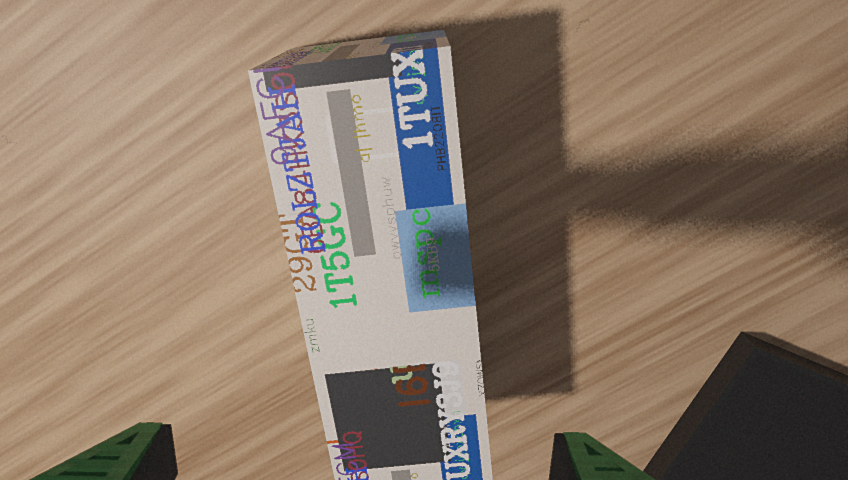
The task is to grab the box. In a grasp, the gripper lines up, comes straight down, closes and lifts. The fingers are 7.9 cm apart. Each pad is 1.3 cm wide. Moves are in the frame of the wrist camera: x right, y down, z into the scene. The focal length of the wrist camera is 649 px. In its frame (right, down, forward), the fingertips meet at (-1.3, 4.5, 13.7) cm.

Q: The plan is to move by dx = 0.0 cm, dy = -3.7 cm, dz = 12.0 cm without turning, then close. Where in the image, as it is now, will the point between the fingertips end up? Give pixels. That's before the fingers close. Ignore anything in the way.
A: (392, 260)

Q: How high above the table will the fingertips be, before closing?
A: 2.6 cm

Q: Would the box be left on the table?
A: No.
